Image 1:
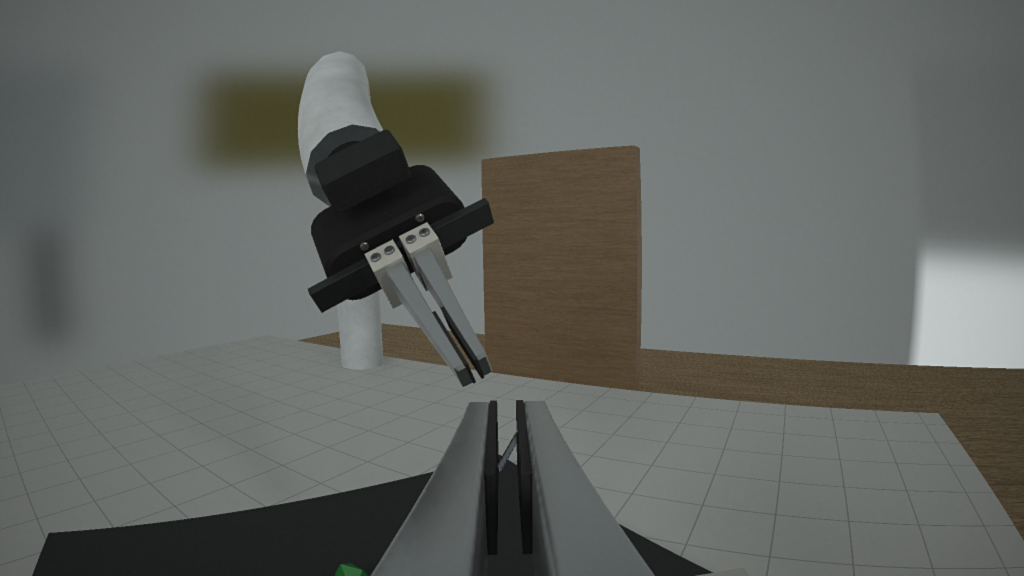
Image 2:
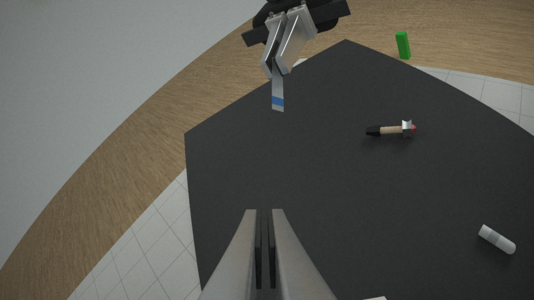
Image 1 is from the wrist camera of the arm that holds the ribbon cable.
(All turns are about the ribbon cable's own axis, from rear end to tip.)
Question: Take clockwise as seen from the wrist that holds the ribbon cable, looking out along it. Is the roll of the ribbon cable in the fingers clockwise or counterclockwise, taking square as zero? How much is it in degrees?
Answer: clockwise, 30 deg
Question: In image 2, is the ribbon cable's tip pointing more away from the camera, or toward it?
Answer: toward
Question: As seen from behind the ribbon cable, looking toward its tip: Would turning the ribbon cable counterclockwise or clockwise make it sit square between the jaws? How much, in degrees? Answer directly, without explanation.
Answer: counterclockwise, 30 deg
